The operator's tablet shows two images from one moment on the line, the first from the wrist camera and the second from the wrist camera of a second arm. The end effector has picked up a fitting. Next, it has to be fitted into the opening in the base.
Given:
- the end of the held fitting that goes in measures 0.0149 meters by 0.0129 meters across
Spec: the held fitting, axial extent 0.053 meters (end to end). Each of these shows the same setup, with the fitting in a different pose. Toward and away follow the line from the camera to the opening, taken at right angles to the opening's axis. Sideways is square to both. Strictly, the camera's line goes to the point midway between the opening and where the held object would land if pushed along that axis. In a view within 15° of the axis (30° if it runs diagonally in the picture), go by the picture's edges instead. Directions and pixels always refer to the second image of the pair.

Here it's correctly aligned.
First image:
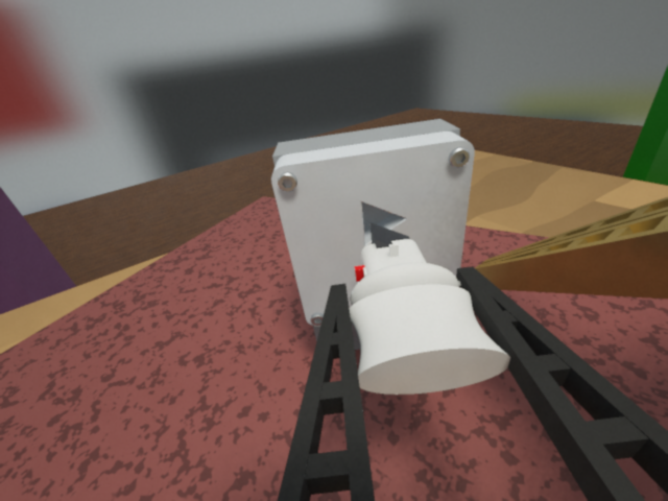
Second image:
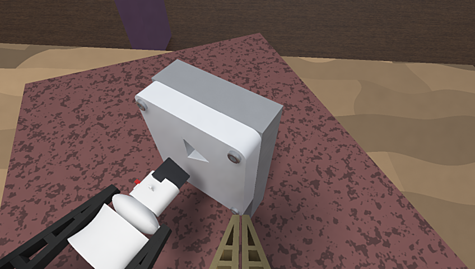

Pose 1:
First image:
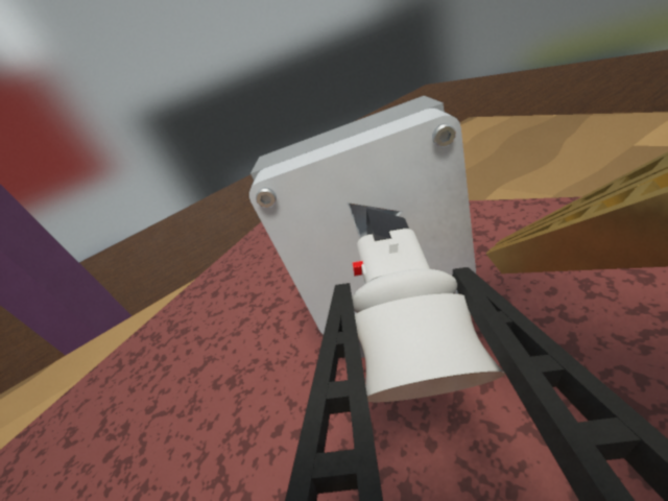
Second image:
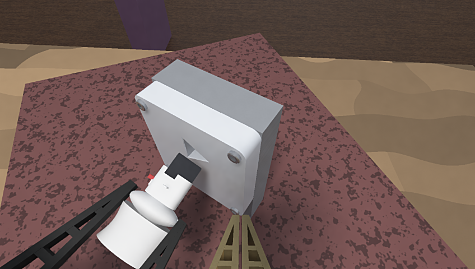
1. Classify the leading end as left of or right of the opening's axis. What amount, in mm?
1 mm right
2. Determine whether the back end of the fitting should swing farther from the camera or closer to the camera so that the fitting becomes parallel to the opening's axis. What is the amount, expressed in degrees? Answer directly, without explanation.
15.2° closer
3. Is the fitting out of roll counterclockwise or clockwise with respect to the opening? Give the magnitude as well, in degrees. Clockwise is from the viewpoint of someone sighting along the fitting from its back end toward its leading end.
11.5° clockwise
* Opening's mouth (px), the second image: (192, 152)
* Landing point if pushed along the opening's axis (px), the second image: (195, 152)

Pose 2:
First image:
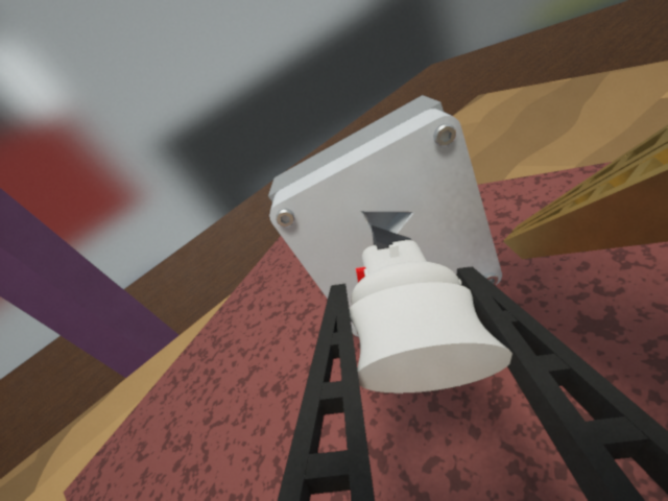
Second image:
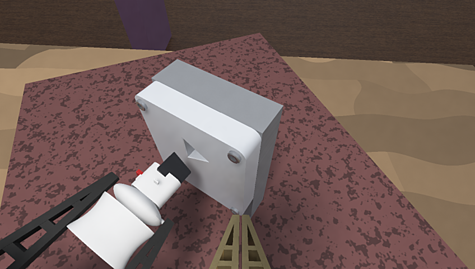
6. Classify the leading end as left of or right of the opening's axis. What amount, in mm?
2 mm left
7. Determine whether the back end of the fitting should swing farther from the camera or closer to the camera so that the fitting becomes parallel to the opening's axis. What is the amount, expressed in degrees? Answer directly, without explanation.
2.2° farther
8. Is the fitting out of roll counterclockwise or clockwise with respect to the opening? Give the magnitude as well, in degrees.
18.3° clockwise
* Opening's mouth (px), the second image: (192, 152)
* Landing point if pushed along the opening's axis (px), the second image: (189, 151)

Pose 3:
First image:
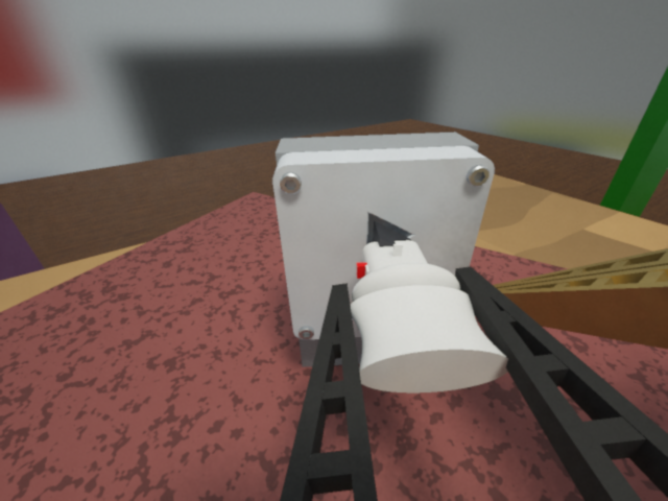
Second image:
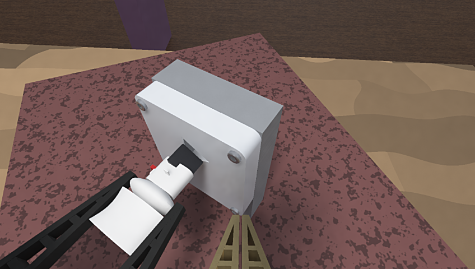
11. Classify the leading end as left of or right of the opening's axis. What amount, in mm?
0 mm
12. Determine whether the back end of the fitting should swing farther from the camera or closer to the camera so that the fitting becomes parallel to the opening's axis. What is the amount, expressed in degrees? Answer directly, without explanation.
0.0°
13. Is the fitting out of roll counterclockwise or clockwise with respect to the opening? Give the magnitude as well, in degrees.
0.0°
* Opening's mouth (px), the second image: (192, 152)
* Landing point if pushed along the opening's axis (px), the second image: (193, 152)

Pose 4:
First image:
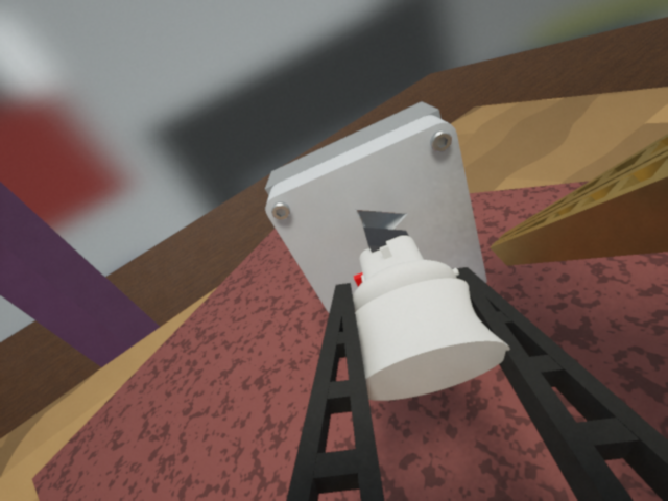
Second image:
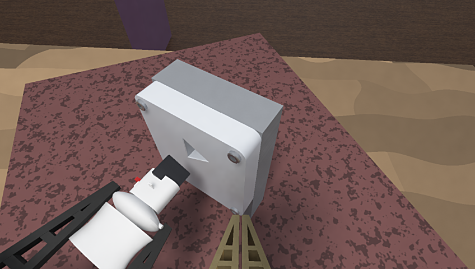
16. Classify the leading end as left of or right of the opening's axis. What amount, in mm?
1 mm left
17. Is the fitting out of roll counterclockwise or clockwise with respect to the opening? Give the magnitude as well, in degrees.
0.0°
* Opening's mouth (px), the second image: (192, 152)
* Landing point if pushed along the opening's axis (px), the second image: (191, 151)
